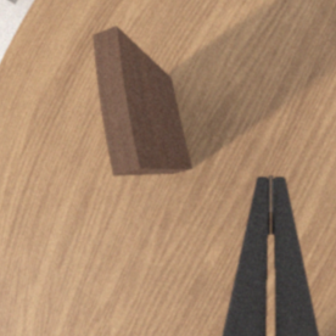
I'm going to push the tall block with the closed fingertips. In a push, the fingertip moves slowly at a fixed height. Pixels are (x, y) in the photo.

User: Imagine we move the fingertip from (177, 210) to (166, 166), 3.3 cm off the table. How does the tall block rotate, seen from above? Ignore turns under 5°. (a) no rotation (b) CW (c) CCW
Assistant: a

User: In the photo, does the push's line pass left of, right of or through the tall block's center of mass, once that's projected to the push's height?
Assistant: Through it
